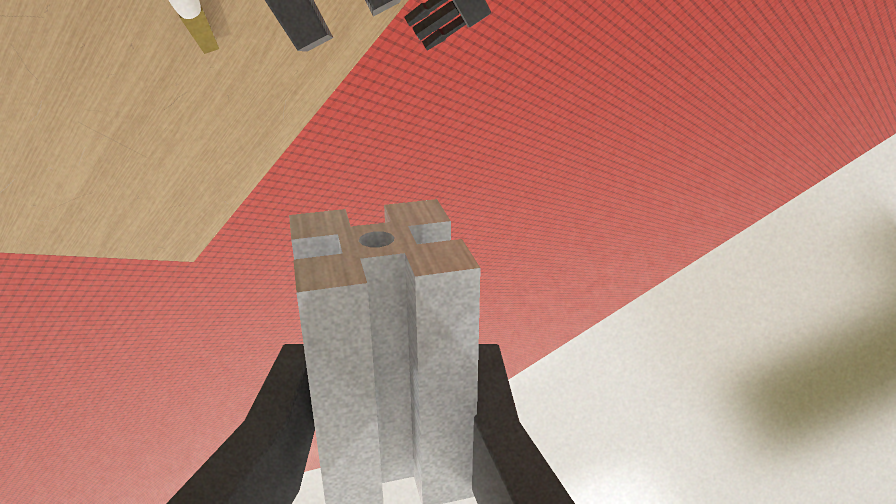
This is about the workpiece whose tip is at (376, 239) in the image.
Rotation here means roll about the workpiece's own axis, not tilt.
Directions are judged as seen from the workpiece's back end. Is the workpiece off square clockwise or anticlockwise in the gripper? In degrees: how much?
14.5° clockwise
